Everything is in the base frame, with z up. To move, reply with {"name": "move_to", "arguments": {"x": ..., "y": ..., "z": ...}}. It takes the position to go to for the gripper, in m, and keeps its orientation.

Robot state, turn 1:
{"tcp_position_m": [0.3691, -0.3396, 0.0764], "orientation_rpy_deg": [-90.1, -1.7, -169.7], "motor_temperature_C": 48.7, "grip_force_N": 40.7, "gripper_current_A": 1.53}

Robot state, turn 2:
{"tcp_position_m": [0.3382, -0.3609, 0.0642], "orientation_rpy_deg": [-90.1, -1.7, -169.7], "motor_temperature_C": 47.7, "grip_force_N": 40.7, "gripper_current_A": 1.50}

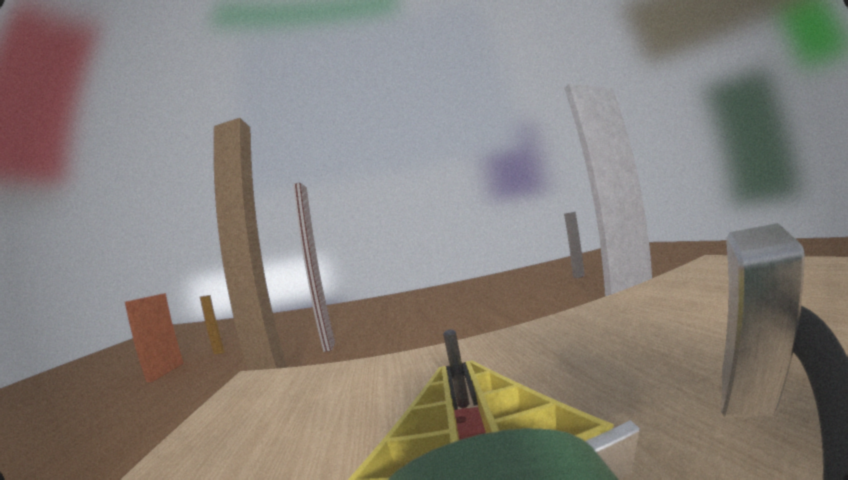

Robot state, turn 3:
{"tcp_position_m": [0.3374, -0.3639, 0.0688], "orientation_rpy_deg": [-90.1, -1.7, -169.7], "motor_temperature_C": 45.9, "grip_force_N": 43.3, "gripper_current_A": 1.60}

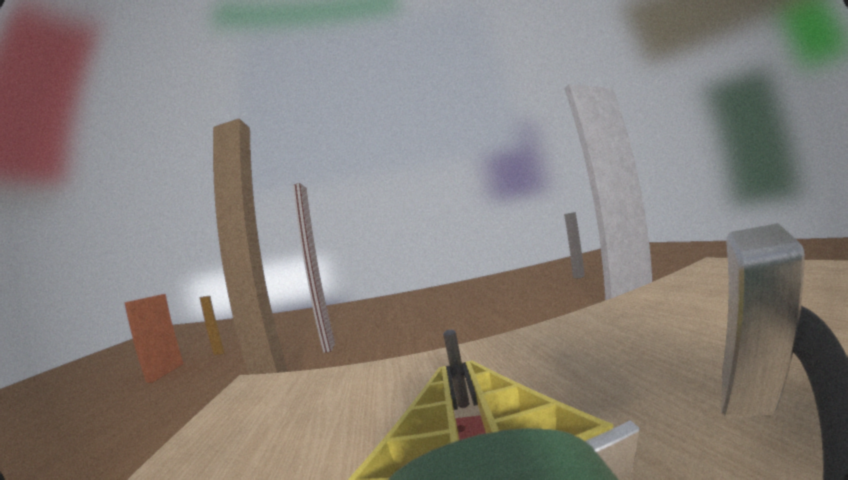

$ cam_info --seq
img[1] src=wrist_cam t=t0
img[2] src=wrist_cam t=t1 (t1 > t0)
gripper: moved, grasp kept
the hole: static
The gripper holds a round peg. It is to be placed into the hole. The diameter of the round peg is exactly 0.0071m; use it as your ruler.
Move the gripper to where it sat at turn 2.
{"name": "move_to", "arguments": {"x": 0.3382, "y": -0.3609, "z": 0.0642}}
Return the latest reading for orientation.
[-90.1, -1.7, -169.7]
